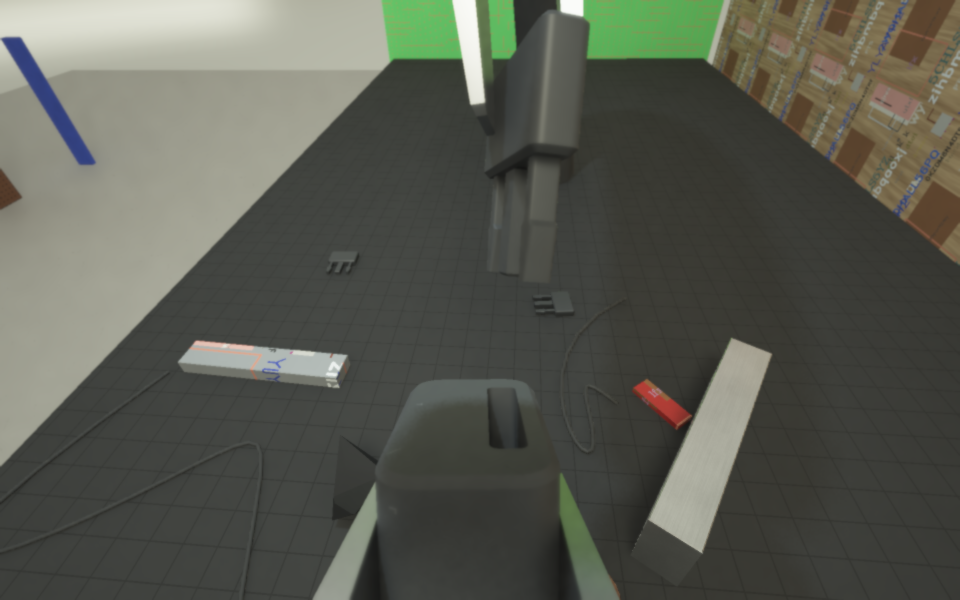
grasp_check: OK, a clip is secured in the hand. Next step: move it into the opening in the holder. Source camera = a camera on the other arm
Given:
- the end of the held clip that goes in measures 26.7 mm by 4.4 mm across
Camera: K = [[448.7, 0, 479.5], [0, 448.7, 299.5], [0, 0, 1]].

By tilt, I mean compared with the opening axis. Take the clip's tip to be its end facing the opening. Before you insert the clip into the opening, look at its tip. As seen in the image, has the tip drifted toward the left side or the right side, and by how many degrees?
The left side, 5 degrees
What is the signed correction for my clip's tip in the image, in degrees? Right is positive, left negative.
5°
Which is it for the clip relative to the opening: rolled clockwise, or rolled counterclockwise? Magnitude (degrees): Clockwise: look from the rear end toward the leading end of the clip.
counterclockwise, 13 deg
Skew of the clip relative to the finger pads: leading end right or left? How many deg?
left, 10 deg
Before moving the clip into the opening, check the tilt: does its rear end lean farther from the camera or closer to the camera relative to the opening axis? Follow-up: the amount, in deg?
farther, 1 deg
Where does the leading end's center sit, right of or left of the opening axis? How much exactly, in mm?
right, 1.8 mm
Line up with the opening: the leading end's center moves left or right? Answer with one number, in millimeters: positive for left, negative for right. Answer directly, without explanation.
+1.8
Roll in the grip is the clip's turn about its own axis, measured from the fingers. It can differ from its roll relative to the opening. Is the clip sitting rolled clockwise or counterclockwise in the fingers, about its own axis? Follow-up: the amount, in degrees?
counterclockwise, 22 deg
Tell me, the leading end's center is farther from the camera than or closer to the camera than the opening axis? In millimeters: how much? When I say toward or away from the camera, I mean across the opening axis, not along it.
farther, 1.6 mm
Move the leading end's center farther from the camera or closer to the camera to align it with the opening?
closer
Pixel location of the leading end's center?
(513, 275)
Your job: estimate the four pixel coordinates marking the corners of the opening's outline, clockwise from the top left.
(486, 387), (514, 387), (529, 448), (489, 448)
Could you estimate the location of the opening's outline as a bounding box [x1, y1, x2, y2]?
[486, 387, 529, 448]
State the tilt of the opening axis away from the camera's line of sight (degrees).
69 deg
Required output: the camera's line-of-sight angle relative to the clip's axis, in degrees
87 deg
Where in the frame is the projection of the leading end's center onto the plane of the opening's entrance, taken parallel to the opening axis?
(514, 409)
